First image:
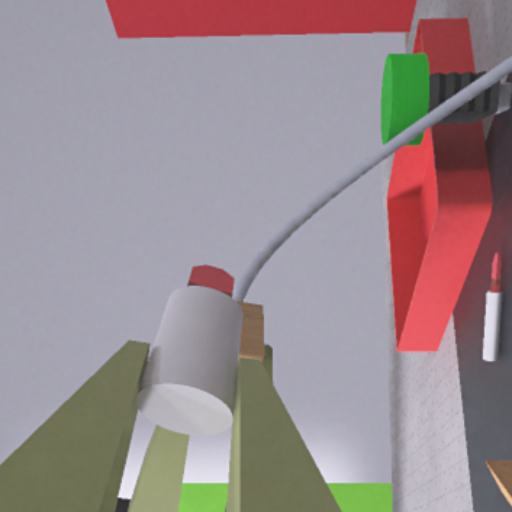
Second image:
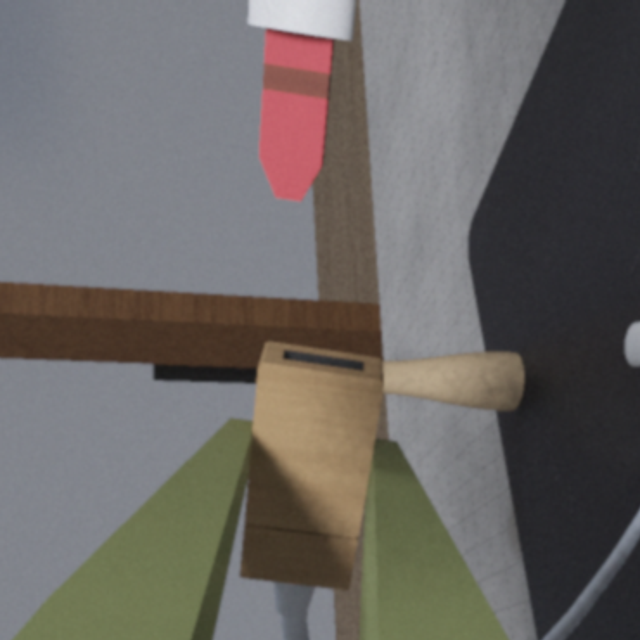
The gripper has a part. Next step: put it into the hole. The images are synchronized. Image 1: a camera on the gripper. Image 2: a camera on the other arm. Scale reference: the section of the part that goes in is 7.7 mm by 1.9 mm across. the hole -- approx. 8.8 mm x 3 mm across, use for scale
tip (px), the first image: (214, 268)
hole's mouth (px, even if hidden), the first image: (231, 367)
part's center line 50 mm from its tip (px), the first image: (186, 403)
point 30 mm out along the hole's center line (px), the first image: (227, 447)
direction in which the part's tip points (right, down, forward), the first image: [0.01, -0.51, 0.86]
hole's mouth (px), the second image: (323, 360)
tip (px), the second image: (288, 198)
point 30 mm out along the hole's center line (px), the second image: (364, 49)
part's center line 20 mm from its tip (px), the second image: (301, 17)
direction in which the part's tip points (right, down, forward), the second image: [-0.14, 0.86, 0.48]
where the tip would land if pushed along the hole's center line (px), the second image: (280, 283)
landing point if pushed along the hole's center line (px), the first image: (216, 248)

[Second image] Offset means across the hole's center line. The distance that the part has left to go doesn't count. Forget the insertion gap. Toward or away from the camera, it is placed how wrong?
Too far away from the camera

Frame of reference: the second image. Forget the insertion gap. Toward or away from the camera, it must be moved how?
Toward the camera

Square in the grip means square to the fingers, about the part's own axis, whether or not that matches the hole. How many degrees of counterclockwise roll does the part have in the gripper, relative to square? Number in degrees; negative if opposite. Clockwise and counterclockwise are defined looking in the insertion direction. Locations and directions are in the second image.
-6

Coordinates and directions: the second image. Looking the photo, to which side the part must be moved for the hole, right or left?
Right

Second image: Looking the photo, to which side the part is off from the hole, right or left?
Left

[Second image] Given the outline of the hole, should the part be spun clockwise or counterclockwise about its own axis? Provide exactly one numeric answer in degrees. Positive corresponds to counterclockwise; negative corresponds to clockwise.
6

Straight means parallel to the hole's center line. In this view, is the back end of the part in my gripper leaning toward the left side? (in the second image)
Yes

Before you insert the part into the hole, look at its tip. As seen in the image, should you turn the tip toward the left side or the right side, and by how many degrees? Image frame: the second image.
The left side, 2 degrees

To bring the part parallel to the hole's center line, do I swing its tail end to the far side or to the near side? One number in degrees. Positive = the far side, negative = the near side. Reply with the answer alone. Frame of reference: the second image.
-2

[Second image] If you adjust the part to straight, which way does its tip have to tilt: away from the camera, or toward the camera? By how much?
Away from the camera, 2 degrees
